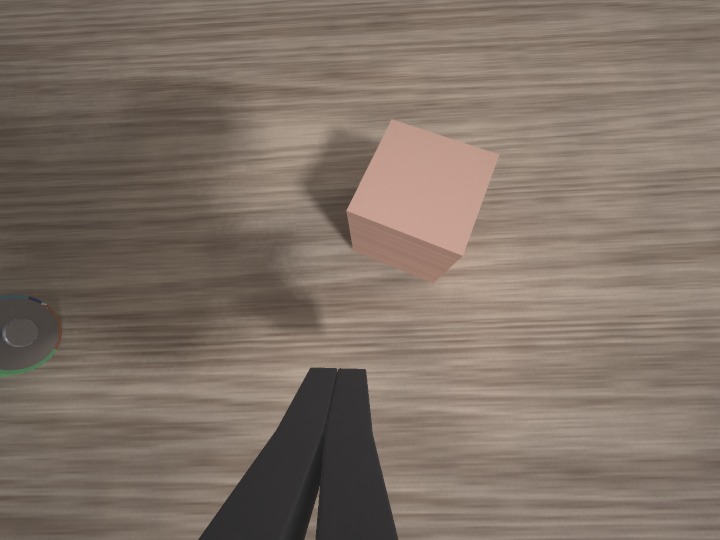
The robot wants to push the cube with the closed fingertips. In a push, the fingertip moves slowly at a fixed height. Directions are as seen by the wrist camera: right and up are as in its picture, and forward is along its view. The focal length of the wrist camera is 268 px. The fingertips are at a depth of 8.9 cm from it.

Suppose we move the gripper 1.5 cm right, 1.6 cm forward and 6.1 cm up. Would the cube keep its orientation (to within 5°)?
No

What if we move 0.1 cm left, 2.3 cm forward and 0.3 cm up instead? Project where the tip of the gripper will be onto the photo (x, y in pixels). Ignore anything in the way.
(340, 352)

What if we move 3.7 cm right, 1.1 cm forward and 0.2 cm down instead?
(438, 376)

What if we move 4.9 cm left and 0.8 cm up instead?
(188, 361)
